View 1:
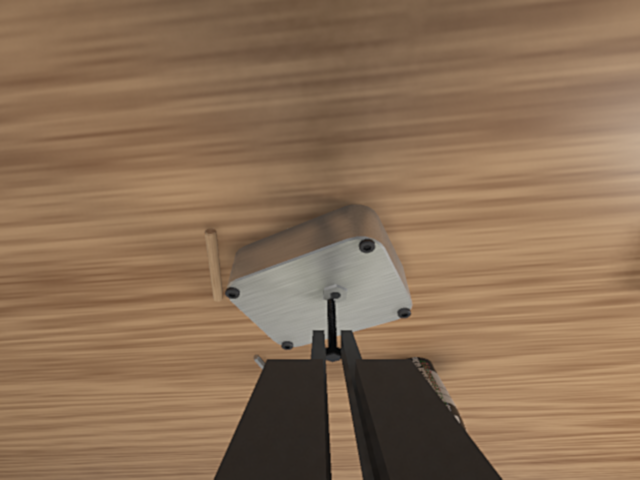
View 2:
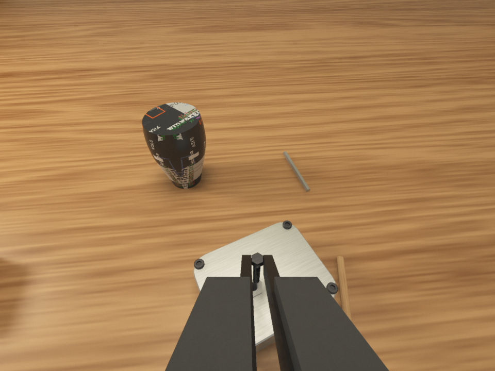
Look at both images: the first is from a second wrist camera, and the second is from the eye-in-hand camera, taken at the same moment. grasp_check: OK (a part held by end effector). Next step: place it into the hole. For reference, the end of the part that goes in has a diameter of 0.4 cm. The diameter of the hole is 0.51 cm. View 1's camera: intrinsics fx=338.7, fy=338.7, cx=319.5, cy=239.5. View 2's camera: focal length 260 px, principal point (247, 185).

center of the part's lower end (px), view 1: (331, 300)
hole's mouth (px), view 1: (335, 295)
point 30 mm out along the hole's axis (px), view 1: (337, 359)
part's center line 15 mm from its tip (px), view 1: (332, 330)
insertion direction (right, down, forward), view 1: [0.00, -0.67, 0.75]
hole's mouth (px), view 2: (253, 286)
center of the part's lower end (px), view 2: (256, 280)
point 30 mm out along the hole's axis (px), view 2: (254, 263)
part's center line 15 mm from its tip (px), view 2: (256, 269)
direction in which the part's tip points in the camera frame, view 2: [0.00, 0.67, 0.75]
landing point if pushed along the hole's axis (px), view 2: (256, 280)
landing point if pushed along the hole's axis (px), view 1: (331, 300)
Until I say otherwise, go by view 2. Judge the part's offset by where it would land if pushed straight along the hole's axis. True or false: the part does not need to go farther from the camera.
True
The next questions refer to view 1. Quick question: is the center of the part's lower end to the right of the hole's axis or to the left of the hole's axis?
left
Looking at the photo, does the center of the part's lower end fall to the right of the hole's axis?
no
